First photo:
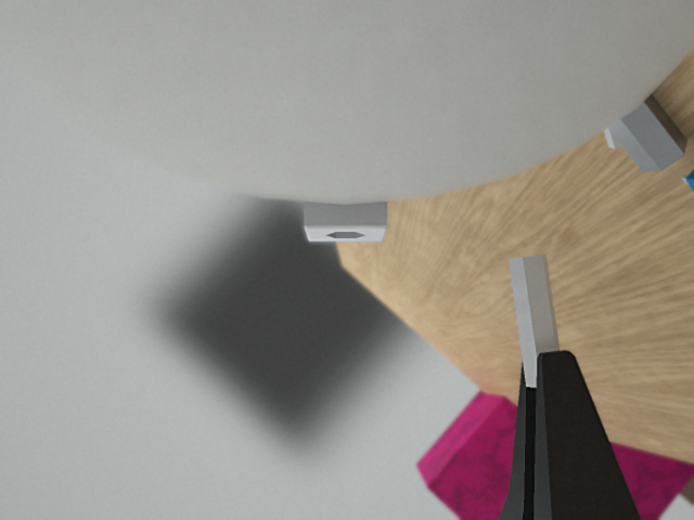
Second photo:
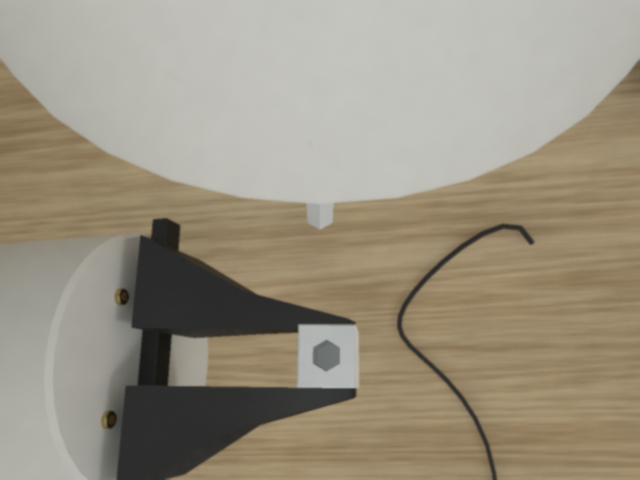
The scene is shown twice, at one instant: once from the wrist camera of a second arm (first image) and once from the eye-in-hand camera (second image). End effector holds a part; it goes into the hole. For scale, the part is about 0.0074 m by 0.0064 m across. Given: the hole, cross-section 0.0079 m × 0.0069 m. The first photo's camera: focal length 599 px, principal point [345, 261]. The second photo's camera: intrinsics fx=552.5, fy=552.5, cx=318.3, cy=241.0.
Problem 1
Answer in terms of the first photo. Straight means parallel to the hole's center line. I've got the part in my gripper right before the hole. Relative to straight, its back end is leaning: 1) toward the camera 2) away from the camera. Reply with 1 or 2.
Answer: 2
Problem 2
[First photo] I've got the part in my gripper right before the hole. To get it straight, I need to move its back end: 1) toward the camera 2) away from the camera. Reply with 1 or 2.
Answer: 1
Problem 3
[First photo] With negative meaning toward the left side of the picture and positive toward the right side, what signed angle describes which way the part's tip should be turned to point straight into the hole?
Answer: +6°
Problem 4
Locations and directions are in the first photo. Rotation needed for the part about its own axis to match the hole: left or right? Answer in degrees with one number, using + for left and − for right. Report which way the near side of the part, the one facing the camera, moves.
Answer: -1
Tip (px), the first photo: [527, 256]
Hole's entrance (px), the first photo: [345, 235]
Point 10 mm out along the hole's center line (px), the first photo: [345, 286]
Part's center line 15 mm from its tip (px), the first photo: [538, 334]
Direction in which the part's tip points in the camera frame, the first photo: [-0.13, -0.99, 0.04]
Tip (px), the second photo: [320, 216]
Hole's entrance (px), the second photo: [326, 355]
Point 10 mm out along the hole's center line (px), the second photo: [322, 353]
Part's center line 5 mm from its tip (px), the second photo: [320, 207]
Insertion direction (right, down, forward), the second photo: [0.10, 0.25, 0.96]
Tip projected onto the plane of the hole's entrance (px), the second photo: [321, 221]
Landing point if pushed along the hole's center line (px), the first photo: [526, 233]
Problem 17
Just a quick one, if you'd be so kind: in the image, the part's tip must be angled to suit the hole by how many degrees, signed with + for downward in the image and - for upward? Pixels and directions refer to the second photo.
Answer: -7°
